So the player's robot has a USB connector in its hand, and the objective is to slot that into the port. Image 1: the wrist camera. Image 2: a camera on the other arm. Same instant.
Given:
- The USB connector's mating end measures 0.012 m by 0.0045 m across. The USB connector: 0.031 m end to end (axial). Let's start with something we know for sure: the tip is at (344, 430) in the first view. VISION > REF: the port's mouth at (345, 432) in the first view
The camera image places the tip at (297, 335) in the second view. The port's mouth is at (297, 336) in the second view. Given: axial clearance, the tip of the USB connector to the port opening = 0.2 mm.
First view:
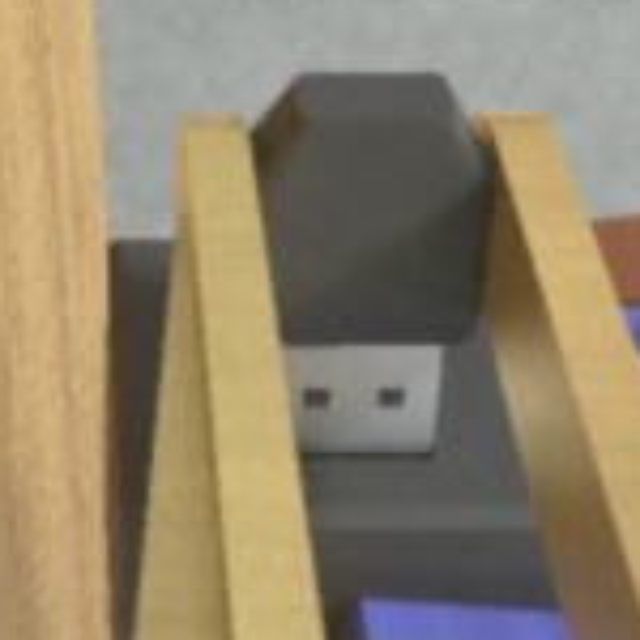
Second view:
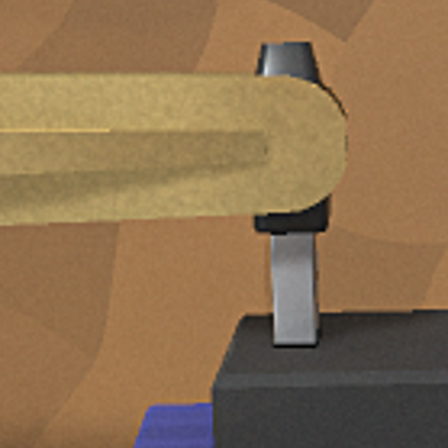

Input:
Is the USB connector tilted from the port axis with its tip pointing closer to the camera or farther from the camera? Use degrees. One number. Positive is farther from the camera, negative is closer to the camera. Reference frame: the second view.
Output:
0

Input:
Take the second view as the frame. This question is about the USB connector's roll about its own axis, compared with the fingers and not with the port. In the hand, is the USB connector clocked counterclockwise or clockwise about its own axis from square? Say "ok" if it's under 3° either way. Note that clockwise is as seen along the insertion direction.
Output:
ok
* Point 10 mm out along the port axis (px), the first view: (354, 330)
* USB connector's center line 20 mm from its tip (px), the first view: (362, 221)
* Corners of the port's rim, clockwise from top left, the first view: (256, 406), (425, 405), (437, 458), (263, 460)
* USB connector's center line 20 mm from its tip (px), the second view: (290, 149)
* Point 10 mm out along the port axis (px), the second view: (294, 245)
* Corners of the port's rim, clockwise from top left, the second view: (277, 327), (321, 326), (318, 347), (271, 348)
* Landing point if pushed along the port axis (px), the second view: (297, 336)
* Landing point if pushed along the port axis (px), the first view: (344, 432)
